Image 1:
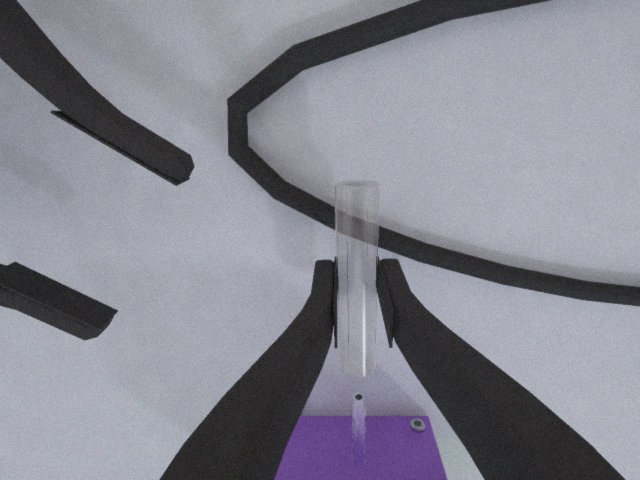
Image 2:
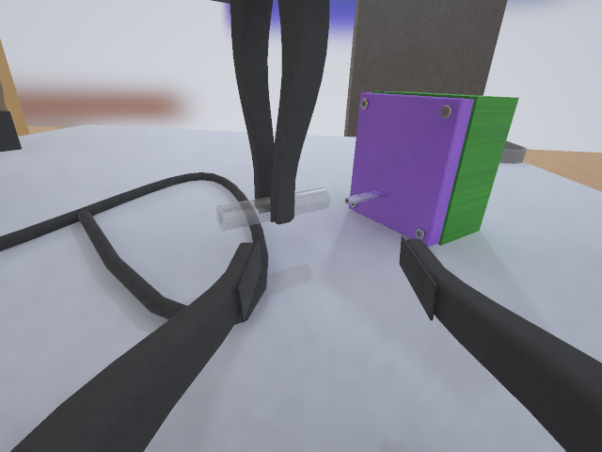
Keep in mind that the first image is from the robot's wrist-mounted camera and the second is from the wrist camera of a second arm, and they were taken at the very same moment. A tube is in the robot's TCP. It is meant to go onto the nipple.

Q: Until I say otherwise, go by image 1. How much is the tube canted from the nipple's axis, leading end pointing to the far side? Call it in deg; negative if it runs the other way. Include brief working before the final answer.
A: If it were straight, the tube would be seen about 50° from end-on
It's seen about 50° from end-on
Its tail end leans 50 - 50 = 0°
So: 0
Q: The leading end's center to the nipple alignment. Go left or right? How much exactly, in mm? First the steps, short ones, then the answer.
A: Leading end at [357, 364], nipple at [358, 396]
Gap along the axis ≈ 15.9 mm
Pushed straight on, it lands at [357, 407]
Its miss has a component of 1.1 px left
Scale that way ≈ 3.3 px/mm
Offset = 1.1 / 3.3 = 0.3 mm
So: 0.3 mm right
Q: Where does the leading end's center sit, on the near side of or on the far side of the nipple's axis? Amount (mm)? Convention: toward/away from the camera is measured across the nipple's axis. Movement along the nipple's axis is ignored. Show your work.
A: Image 1: leading end at [357, 364], nipple at [358, 396]
Image 2: leading end at [323, 198], nipple at [347, 200]
Let g be the gap along the axis, d the offset away from image 1's camera, and s the offset to the right in image 1
s ≈ -0.3 mm
In image 1 it looks 8.3 mm out along the axis: 0.71 g + 0.7 d = 8.3
In image 2 it looks -3.6 mm across the axis (down is positive): 0.88 d - 0.48 s = -3.6
Solving: g = 15.9 mm, d = -4.3 mm
So: 4.3 mm to the near side
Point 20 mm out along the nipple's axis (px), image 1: [358, 343]
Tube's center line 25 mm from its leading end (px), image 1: [357, 286]
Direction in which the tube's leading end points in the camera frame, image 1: [0.04, 0.93, 0.36]
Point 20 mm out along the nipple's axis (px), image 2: [315, 207]
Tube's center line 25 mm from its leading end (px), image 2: [278, 207]
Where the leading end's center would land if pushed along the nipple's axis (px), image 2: [348, 193]
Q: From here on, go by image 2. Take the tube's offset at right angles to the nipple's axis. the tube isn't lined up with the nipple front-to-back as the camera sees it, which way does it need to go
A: back, away from the camera
